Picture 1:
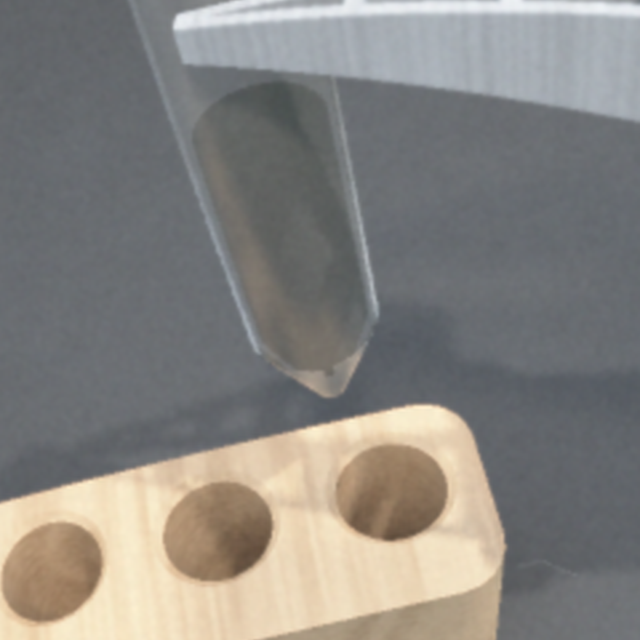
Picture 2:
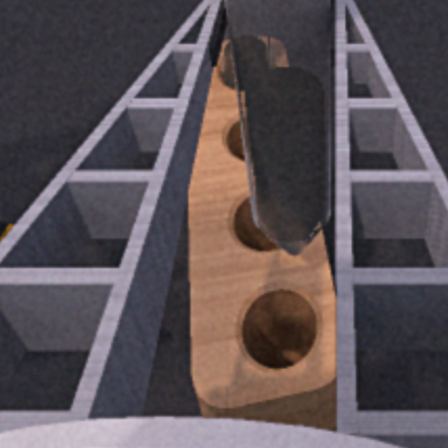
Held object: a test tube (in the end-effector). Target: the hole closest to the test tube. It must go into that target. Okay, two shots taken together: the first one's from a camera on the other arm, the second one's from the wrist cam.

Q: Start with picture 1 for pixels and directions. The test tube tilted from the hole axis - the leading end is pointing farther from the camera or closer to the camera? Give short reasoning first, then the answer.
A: If it were straight, the test tube would be seen about 38° from end-on
It's seen about 36° from end-on
Its top leans 38 - 36 = 2° closer to the camera, so its leading end points farther from the camera
So: farther

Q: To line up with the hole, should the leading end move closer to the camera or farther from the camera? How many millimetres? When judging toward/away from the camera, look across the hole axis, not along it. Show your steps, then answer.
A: Picture 1: leading end at (331, 385), hole at (390, 486)
Picture 2: leading end at (294, 247), hole at (279, 324)
Let g be the gap along the axis, d the offset away from picture 1's camera, and s the offset to the right in picture 1
s ≈ -9.6 mm
In picture 1 it looks 21.6 mm out along the axis: 0.52 g + 0.85 d + 0.04 s = 21.6
In picture 2 it looks 6.1 mm across the axis (right is positive): 1.0 d - 0.01 s = 6.1
Solving: g = 32.5 mm, d = 6.0 mm
So: closer, 6.0 mm

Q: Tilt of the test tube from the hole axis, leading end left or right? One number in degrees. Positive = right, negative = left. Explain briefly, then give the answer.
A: Leading end at (331, 385)
50 mm back along its center line: (282, 210)
If it were straight, that would be at (301, 201)
The difference has a component of 19.6 px left
At about 6.23 px/mm, that's 19.6 / 6.23 = 3.1 mm
Its top leans asin(3.1 / 50) = 4° that way, so its leading end points right
So: 4

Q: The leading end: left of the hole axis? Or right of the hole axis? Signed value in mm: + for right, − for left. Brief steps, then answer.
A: Leading end at (331, 385), hole at (390, 486)
Gap along the axis ≈ 32.3 mm
Pushed straight in, it lands at (346, 470)
Its miss has a component of 42.2 px left
Scale that way ≈ 4.4 px/mm
Offset = 42.2 / 4.4 = 9.6 mm
So: -9.6

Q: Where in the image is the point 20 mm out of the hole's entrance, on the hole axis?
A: (385, 436)

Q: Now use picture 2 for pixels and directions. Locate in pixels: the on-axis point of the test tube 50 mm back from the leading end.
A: (287, 142)

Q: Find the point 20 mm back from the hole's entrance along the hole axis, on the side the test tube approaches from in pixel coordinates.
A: (278, 297)

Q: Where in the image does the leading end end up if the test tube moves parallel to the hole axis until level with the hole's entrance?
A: (295, 294)

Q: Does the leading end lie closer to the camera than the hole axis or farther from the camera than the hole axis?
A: farther
